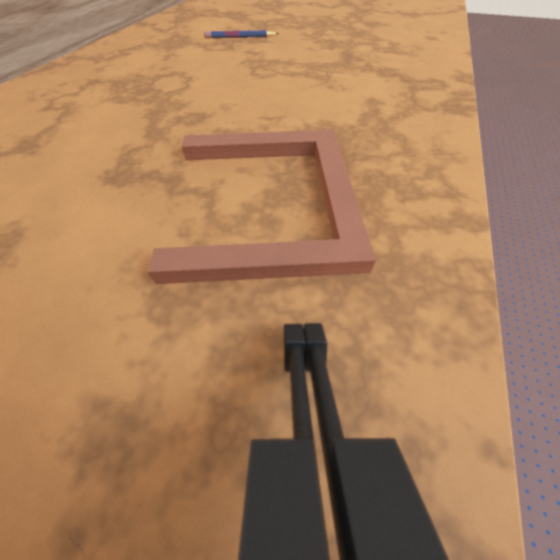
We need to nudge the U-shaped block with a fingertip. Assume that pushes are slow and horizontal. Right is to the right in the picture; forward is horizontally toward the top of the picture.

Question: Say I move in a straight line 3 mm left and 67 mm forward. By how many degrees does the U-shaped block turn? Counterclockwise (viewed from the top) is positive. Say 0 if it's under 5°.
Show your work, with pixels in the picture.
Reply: The push goes from (302, 337) to (291, 233).
In the picture, it goes mostly up.
The center of mass is at (284, 191).
The push's line passes through the center of mass.
Pushing up, through the center of mass, slides it with almost no turn.
Answer: 0
